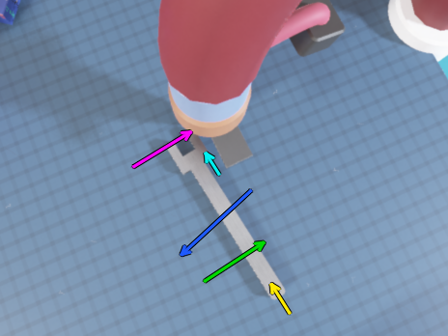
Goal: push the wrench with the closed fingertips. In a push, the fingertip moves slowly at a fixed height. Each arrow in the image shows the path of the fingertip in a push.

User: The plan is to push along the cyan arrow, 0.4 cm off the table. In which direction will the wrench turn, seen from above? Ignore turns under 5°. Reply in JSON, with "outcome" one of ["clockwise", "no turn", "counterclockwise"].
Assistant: {"outcome": "no turn"}
